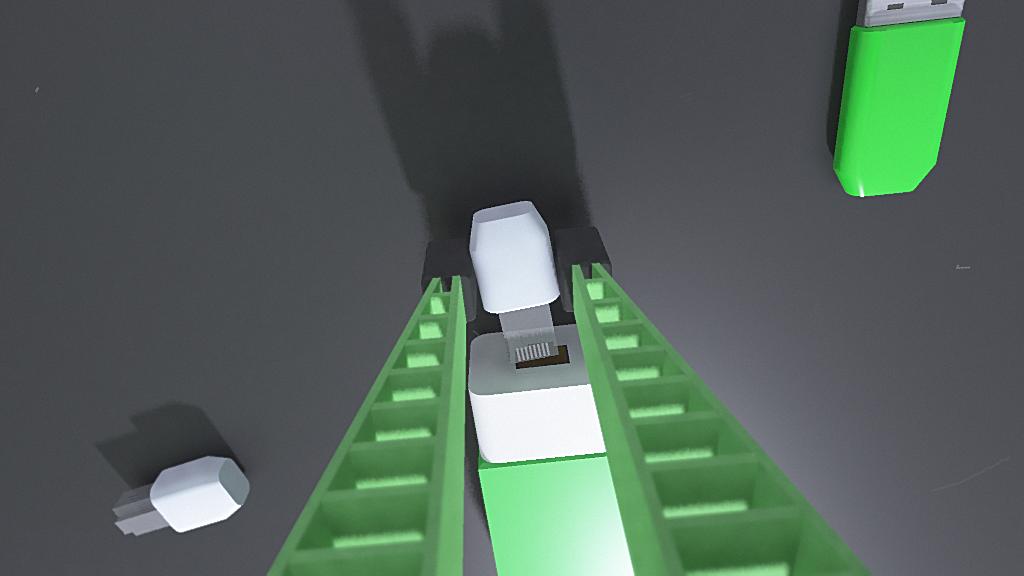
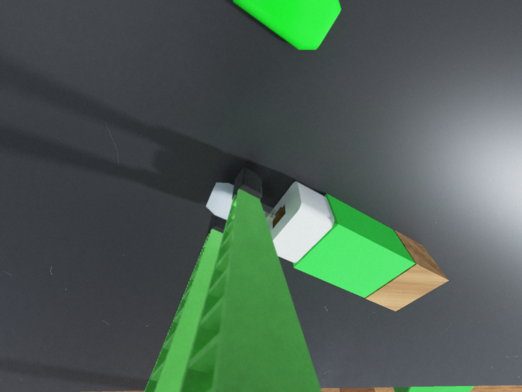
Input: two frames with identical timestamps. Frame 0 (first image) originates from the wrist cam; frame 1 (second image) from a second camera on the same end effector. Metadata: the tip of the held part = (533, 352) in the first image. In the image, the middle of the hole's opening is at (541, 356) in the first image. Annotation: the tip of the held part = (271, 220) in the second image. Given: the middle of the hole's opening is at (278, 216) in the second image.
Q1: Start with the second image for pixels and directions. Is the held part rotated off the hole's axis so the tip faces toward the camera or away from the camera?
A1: toward

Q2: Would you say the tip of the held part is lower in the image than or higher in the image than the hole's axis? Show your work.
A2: Tip at (271, 220), hole at (278, 216)
Gap along the axis ≈ 4.0 mm
Pushed straight in, it lands at (277, 223)
Its miss has a component of 6.4 px down in the image
Scale that way ≈ 1.76 px/mm
Offset = 6.4 / 1.76 = 3.6 mm
Final answer: lower

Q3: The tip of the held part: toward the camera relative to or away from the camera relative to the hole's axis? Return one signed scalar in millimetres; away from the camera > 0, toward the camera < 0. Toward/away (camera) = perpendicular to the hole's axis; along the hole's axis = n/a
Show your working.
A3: The second image: tip at (271, 220), hole at (278, 216)
The first image: tip at (533, 352), hole at (541, 356)
Let g be the gap along the axis, d the offset away from the second image's camera, and s the offset downward in the second image
s ≈ 3.6 mm
In the second image it looks 2.9 mm out along the axis: 0.93 g + 0.36 d - 0.01 s = 2.9
In the first image it looks -1.8 mm across the axis (right is positive): -0.56 d - 0.83 s = -1.8
Solving: g = 4.0 mm, d = -2.1 mm
Final answer: -2.1

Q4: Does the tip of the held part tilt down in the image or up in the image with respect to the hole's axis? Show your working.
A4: Tip at (271, 220)
30 mm back along its center line: (221, 198)
If it were straight, that would be at (222, 197)
The difference has a component of 2.1 px down in the image
At about 1.88 px/mm, that's 2.1 / 1.88 = 1.1 mm
Its tail end leans asin(1.1 / 30) = 2° that way, so its tip points up in the image
Final answer: up
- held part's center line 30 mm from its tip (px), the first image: (508, 237)
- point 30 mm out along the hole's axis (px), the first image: (529, 246)
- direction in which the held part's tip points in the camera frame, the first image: [0.20, 0.89, 0.41]
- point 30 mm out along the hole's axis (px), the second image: (231, 194)
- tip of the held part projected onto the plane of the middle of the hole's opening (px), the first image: (535, 366)

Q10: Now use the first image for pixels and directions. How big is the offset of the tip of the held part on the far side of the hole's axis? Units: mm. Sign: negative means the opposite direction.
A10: -3.9

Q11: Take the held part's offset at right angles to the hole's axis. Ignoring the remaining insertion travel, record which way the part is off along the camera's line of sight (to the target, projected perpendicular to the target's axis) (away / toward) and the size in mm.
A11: Toward, 3.9 mm
